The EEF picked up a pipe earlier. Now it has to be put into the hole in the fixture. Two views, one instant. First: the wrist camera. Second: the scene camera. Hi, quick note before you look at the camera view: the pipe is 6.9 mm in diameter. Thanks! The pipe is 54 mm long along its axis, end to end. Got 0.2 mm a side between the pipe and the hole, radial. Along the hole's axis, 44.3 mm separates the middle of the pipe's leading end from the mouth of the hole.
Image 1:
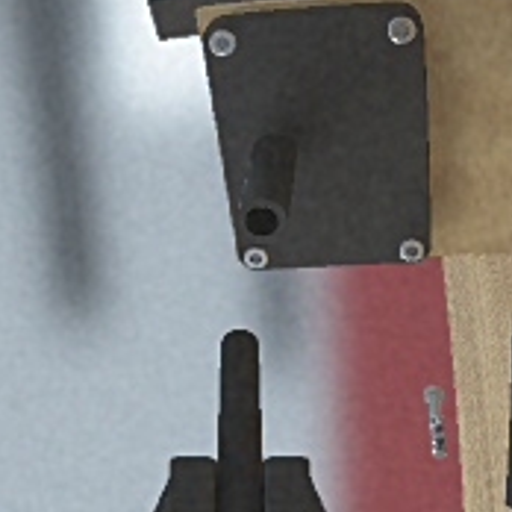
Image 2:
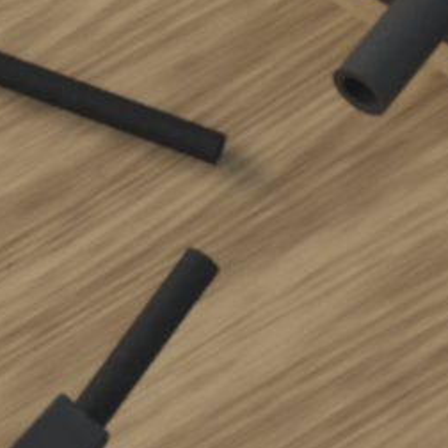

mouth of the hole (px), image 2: (359, 92)
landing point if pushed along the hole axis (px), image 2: (348, 84)
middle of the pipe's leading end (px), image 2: (203, 259)

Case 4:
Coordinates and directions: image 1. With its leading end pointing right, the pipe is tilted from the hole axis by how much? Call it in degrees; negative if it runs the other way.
-6

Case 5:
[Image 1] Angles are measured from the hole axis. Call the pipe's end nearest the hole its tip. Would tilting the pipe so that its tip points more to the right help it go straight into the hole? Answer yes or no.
yes
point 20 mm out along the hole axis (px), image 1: (253, 266)
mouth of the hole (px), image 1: (261, 222)
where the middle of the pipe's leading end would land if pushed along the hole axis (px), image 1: (260, 231)

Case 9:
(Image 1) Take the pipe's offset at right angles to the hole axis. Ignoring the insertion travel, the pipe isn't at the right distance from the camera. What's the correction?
Bring it closer to the camera.

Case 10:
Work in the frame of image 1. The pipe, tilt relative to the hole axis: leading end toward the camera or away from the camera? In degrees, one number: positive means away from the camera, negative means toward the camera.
3
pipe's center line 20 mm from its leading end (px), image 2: (138, 349)
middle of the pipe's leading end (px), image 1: (239, 345)
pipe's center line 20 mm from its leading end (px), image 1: (239, 412)
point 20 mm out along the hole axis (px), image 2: (295, 170)
